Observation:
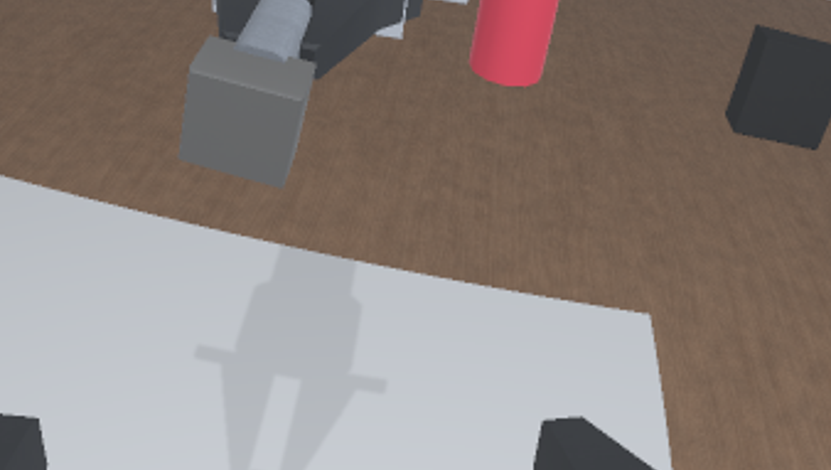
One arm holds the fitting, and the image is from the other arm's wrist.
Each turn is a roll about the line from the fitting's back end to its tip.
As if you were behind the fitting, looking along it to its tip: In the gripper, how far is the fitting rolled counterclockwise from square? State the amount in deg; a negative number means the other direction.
6.8

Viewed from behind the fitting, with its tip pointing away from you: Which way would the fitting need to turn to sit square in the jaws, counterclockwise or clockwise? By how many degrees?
clockwise, 6.8 deg
